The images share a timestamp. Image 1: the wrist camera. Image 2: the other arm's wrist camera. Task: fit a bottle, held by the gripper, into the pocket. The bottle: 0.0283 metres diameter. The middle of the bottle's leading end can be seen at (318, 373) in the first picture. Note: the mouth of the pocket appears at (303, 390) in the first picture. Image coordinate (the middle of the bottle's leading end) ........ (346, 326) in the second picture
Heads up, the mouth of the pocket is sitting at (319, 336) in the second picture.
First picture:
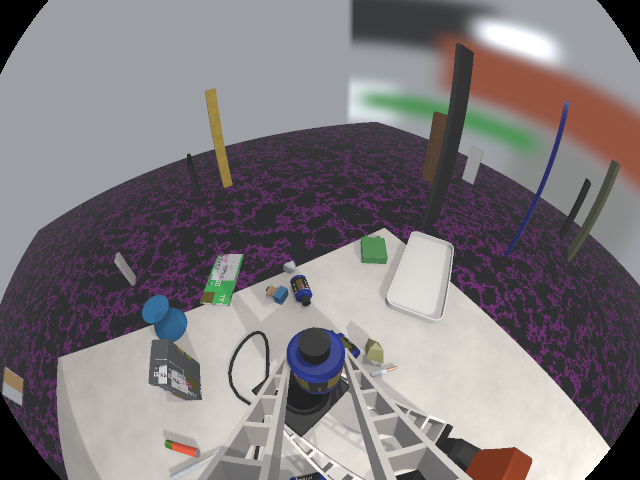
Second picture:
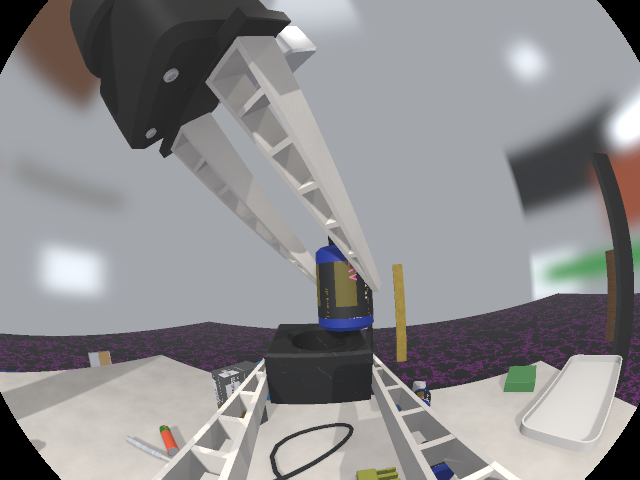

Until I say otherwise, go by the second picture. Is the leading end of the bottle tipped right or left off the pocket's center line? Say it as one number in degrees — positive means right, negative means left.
1

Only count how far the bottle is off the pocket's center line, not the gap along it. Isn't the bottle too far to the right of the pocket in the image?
Yes

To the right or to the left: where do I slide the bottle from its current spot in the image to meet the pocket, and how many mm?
To the left, 14 mm

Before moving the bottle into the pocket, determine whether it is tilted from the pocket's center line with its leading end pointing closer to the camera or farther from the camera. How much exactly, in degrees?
10 deg closer

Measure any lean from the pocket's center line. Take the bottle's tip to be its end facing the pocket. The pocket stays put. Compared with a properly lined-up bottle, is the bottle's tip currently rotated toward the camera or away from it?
The tip is rotated 10° toward the camera.

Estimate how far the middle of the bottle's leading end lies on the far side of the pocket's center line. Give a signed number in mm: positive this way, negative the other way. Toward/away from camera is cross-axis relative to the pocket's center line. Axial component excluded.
2
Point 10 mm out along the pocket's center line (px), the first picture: (304, 389)
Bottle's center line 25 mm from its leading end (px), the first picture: (316, 361)
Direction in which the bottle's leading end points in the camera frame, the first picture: [0.01, 0.79, 0.62]
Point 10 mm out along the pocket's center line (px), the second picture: (318, 318)
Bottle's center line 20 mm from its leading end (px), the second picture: (344, 288)
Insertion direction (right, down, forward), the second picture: [0.03, 1.00, -0.07]
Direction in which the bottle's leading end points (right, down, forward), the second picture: [0.05, 0.97, -0.24]
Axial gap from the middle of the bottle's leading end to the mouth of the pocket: 4 mm
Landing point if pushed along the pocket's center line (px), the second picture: (346, 334)
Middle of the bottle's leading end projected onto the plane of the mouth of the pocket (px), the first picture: (317, 374)

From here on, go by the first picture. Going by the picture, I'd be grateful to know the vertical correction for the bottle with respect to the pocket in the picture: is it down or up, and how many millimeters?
Down, 11 mm

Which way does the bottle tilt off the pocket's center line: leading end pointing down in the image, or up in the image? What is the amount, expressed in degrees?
6 deg down

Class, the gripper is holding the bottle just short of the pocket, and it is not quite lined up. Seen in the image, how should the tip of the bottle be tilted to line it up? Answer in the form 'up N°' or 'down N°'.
up 6°

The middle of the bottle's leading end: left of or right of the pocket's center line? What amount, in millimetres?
9 mm right

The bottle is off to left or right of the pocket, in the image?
Right
